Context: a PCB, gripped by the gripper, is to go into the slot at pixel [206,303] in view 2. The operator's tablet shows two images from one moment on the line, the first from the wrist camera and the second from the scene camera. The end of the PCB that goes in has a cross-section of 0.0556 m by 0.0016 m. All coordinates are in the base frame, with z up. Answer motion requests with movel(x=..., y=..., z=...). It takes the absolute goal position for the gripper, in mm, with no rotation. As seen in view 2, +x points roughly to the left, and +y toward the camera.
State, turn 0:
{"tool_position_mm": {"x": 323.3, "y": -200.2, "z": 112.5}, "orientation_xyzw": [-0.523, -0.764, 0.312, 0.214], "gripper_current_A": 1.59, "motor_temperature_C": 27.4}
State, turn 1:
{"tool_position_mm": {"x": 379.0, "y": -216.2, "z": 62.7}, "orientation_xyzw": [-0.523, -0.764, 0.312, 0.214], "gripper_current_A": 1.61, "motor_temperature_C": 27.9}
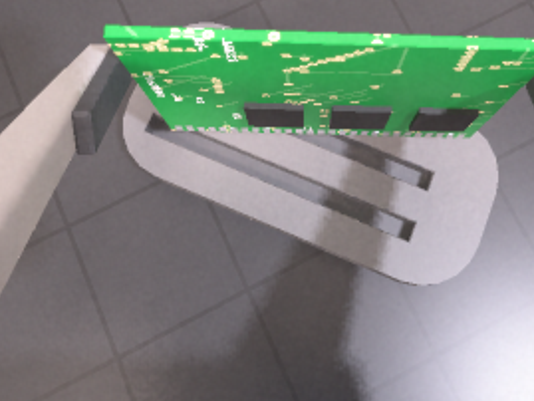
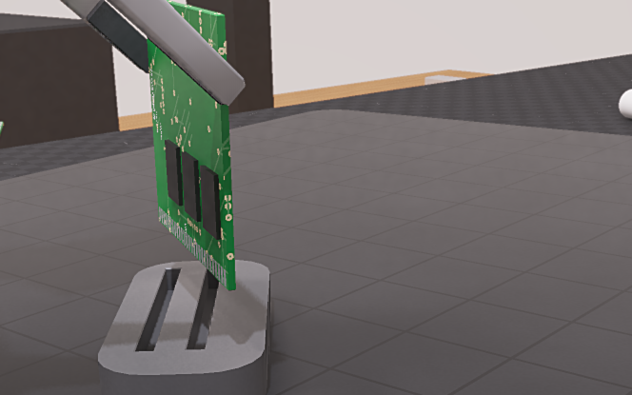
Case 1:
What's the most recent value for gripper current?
1.61 A
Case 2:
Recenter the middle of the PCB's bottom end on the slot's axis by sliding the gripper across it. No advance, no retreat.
movel(x=377.5, y=-222.1, z=62.7)
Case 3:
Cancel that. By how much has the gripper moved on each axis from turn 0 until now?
{"x": 55.7, "y": -16.0, "z": -49.8}
